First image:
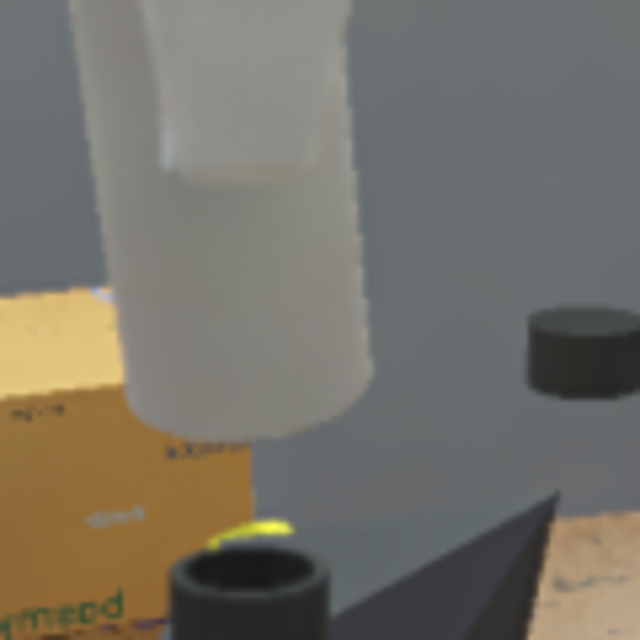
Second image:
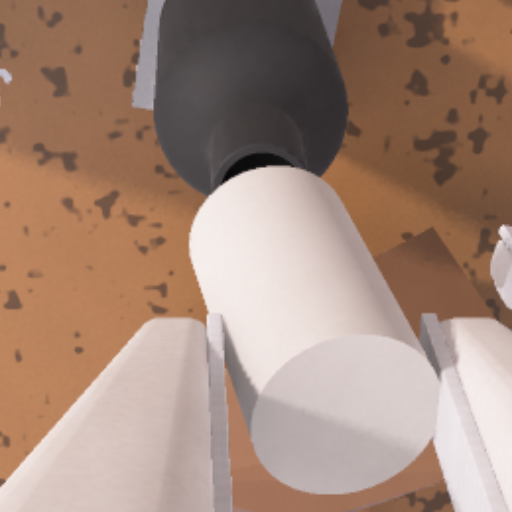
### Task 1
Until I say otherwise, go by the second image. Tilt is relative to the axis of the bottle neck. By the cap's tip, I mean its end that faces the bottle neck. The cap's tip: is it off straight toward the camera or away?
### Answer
Toward, by 8.7°.
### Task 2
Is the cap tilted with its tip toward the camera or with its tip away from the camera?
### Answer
It's tilted 8.7° with its tip toward the camera.
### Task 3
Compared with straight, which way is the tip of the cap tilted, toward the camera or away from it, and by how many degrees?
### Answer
Toward the camera, 8.7°
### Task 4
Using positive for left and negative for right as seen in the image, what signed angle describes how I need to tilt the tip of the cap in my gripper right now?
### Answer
-8.4°
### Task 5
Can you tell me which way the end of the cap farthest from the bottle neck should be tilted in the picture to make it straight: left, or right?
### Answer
Left
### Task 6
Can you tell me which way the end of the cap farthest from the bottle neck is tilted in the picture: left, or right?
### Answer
Right
